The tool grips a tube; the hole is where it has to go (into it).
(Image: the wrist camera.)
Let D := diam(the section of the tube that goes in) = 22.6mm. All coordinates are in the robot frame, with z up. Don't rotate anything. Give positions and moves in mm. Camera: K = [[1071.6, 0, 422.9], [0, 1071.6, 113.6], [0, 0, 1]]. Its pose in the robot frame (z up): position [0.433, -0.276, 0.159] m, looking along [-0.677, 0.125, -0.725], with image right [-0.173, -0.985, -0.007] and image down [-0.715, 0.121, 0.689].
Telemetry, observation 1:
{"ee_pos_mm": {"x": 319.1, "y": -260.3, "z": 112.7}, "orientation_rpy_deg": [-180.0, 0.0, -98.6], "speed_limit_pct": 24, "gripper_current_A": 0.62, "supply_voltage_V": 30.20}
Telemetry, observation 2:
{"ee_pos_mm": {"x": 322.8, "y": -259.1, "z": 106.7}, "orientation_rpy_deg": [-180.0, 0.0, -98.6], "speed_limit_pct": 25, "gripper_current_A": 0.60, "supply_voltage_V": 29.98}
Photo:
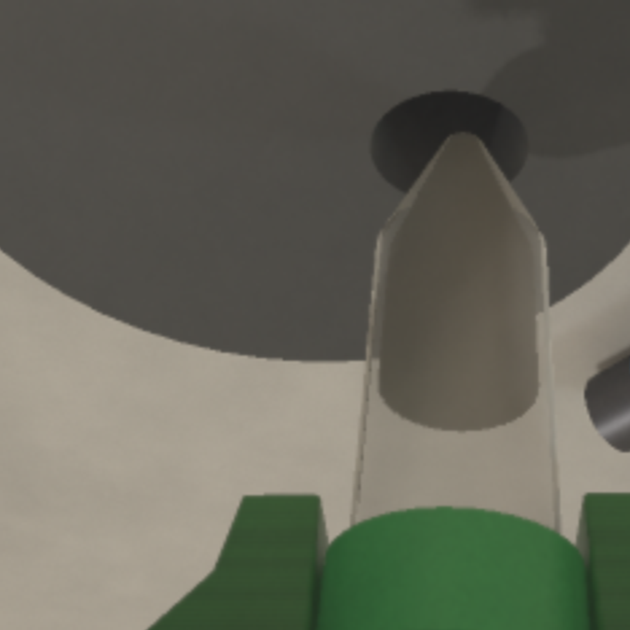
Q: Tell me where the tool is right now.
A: {"x": 322.8, "y": -259.1, "z": 106.7}
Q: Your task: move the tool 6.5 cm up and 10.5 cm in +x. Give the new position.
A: {"x": 427.8, "y": -259.1, "z": 171.7}
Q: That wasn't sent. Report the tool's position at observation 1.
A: {"x": 319.1, "y": -260.3, "z": 112.7}
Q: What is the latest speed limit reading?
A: 25%
